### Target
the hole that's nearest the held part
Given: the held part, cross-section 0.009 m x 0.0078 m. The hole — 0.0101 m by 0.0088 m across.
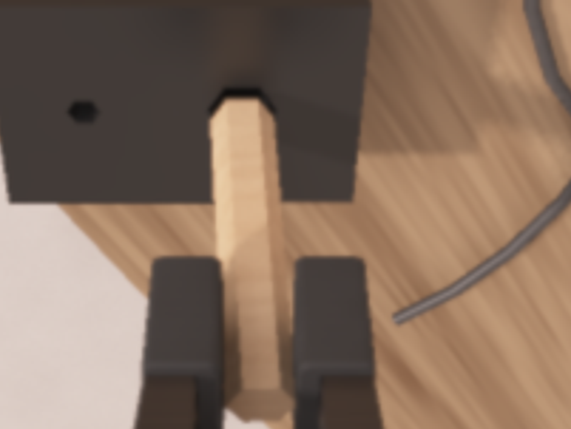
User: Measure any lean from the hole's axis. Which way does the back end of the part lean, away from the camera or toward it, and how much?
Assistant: Away from the camera, 7 degrees.
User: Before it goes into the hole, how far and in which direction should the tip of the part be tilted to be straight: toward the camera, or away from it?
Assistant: 7° away from the camera
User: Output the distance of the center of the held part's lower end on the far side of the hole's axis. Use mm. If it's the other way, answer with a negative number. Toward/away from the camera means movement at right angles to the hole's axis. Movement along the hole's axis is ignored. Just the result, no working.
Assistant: -1
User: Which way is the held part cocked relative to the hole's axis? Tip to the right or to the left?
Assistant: left
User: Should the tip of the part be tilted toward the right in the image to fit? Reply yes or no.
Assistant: yes
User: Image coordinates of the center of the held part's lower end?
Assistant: [242, 119]
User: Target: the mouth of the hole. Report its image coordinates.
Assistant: [242, 112]
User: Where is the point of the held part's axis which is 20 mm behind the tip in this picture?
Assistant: [249, 225]
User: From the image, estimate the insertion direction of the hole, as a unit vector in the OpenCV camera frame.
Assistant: [-0.03, -0.68, 0.74]
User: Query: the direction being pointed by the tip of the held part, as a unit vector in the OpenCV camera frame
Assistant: [-0.06, -0.76, 0.65]
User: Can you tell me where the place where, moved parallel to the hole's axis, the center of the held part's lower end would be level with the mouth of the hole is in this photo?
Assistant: [242, 108]
